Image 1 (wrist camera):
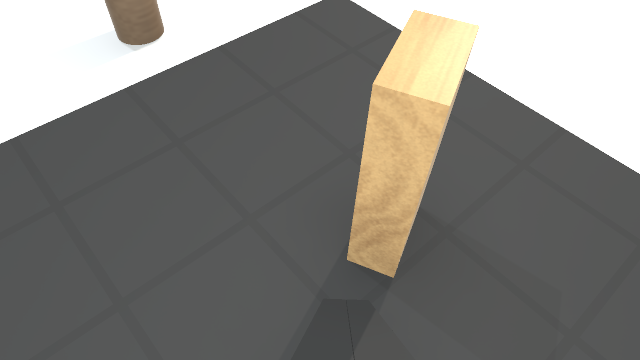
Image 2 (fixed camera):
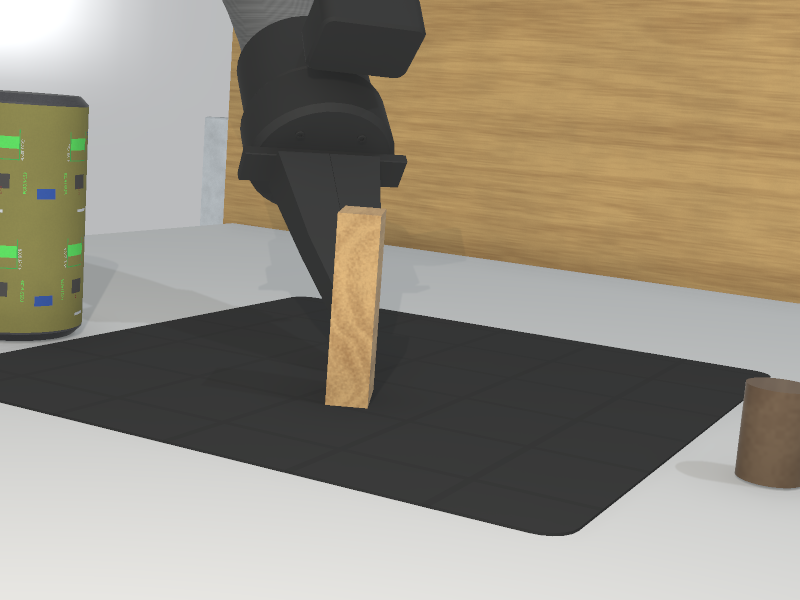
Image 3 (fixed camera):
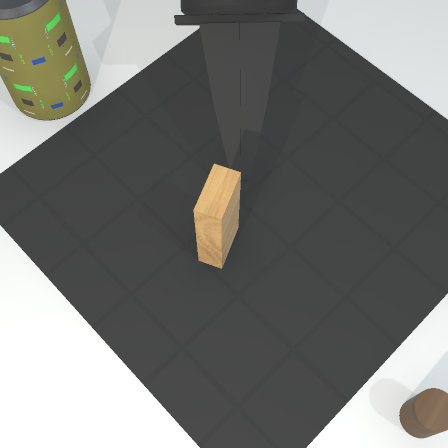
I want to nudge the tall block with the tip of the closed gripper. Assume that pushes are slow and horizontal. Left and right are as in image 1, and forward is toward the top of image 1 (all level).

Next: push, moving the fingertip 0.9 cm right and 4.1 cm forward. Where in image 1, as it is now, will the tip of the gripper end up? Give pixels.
(365, 209)

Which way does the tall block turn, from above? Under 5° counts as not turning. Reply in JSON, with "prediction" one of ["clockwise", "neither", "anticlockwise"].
{"prediction": "clockwise"}

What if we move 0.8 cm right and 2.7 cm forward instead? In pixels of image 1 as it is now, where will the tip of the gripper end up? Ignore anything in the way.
(366, 242)

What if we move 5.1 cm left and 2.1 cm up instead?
(156, 285)

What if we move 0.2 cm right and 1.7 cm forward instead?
(348, 268)

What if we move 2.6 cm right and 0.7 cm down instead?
(425, 328)

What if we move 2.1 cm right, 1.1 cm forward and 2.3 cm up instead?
(422, 249)
